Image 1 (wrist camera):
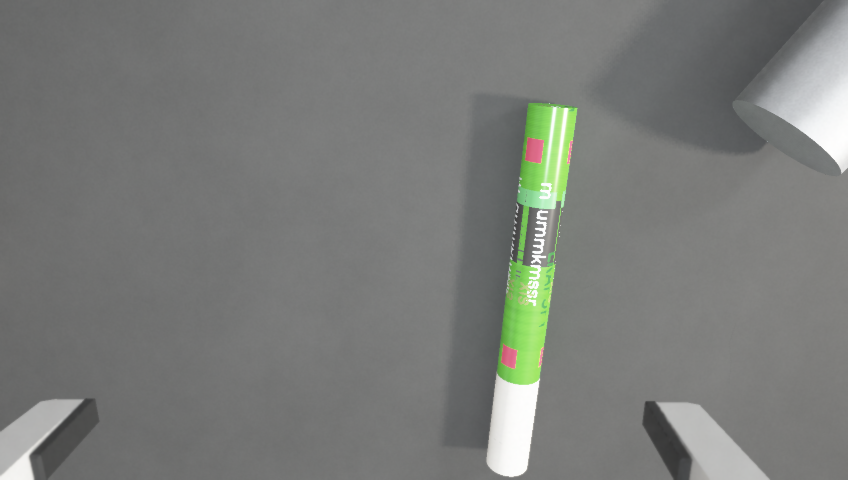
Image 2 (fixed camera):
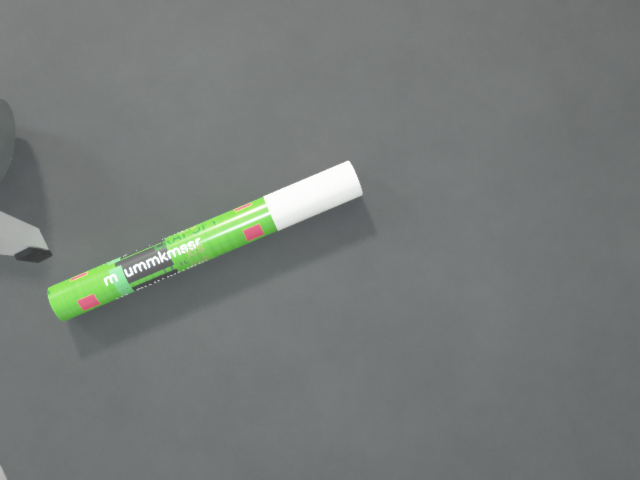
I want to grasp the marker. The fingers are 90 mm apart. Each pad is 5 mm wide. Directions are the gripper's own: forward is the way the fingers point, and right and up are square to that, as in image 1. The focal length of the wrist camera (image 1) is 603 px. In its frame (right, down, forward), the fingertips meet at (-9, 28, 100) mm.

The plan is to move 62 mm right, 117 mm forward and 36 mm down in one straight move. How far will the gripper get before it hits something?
All the way
